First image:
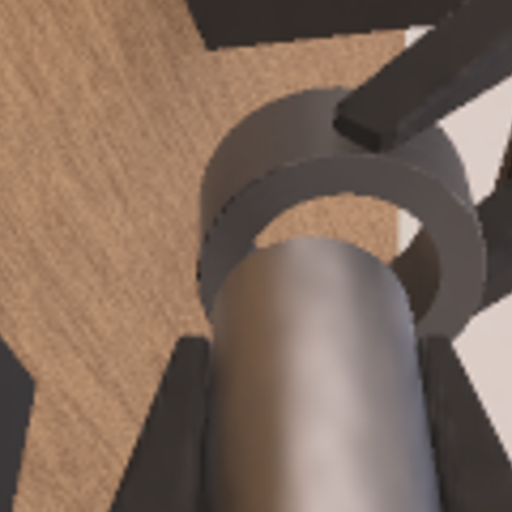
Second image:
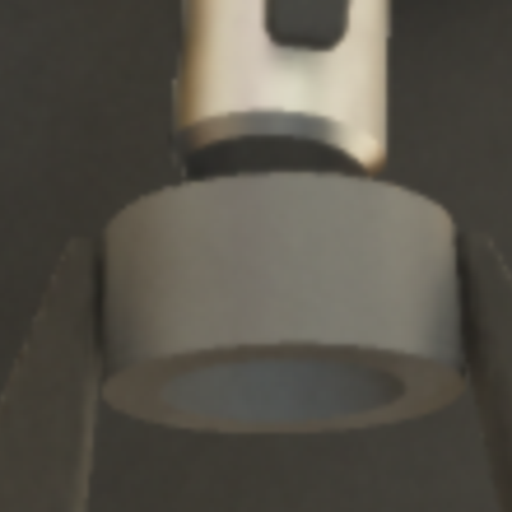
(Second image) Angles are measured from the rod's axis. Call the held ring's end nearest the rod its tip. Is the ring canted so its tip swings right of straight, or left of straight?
Left
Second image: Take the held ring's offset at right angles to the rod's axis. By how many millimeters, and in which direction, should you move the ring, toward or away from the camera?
4.4 mm away from the camera
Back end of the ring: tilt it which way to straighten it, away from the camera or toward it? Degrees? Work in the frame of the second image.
Toward the camera, 2°
